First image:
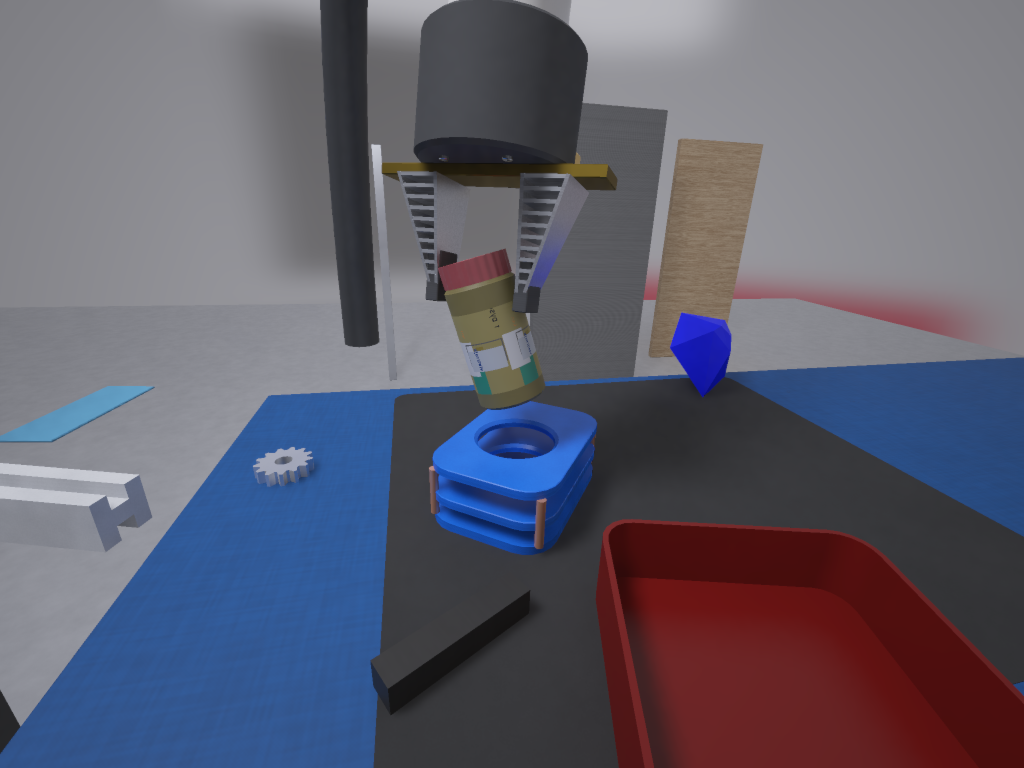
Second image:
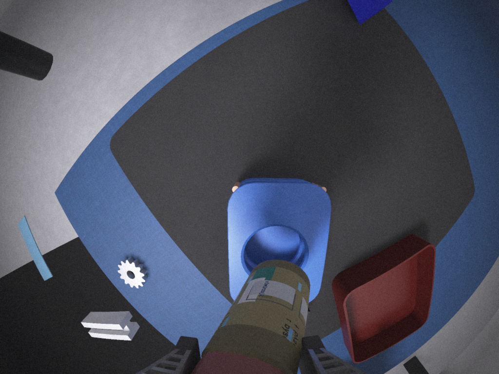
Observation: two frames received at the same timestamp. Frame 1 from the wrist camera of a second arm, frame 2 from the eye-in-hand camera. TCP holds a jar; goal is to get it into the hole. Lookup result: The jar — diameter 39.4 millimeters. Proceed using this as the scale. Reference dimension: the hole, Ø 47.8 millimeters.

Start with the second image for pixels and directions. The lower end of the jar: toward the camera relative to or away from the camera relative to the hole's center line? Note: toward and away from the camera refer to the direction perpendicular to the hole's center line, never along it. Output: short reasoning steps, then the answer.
The second image: leading end at (279, 284), hole at (275, 256)
The first image: leading end at (513, 396), hole at (516, 437)
Let g be the gap along the axis, d the offset away from the second image's camera, and s the offset to the right in the second image
s ≈ -1.7 mm
In the second image it looks 17.9 mm out along the axis: 0.46 g + 0.89 d + 0.01 s = 17.9
In the first image it looks 23.1 mm out along the axis: 0.88 g - 0.46 d - 0.07 s = 23.1
Solving: g = 28.8 mm, d = 5.2 mm
Answer: away
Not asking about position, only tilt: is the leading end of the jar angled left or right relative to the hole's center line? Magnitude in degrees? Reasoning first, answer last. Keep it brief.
Leading end at (279, 284)
50 mm back along its center line: (257, 345)
If it were straight, that would be at (292, 343)
The difference has a component of 34.8 px left
At about 2.27 px/mm, that's 34.8 / 2.27 = 15.3 mm
Its tail end leans asin(15.3 / 50) = 18° that way, so its leading end points right
Answer: 18° right
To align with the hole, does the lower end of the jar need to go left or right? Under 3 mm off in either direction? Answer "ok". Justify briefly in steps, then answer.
Leading end at (279, 284), hole at (275, 256)
Gap along the axis ≈ 28.8 mm
Pushed straight in, it lands at (274, 263)
Its miss has a component of 2.2 px left
Scale that way ≈ 1.33 px/mm
Offset = 2.2 / 1.33 = 1.7 mm
Answer: ok
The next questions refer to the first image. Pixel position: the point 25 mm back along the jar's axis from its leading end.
(501, 356)
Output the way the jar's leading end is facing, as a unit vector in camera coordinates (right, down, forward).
[0.27, 0.92, 0.29]
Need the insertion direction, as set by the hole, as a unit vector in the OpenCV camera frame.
[-0.03, 0.93, 0.36]
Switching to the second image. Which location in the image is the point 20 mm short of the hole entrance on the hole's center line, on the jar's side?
(278, 270)
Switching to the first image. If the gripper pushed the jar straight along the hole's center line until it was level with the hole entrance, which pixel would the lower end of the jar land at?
(512, 440)
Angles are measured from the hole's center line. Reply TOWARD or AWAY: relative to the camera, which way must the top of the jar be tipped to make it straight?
TOWARD
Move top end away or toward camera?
toward
